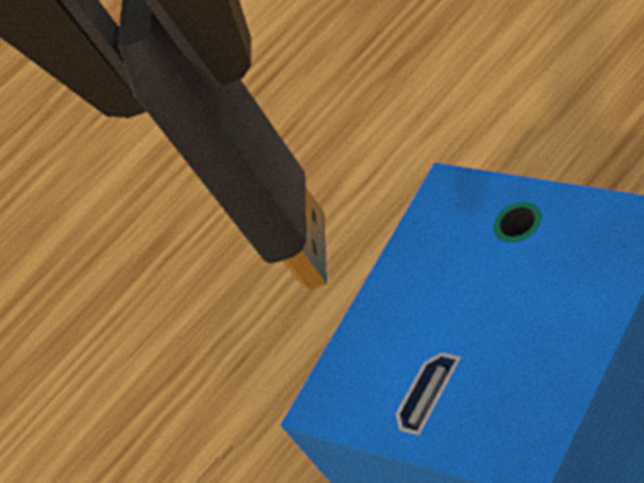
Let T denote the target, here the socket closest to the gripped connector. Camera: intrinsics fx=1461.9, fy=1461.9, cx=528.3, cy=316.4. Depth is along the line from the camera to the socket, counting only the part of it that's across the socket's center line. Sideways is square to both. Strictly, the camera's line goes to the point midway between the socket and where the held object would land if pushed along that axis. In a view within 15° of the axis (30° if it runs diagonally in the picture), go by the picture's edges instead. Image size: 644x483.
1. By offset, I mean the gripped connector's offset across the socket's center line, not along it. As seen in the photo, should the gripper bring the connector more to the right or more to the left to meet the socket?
It should bring it more to the right.
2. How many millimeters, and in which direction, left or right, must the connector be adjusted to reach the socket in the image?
1.7 mm, right
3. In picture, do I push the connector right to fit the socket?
Yes
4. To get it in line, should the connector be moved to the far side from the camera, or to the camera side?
To the camera side, 2.3 mm.
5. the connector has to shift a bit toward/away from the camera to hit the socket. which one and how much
toward, 2.3 mm
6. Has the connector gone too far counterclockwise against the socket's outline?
Yes
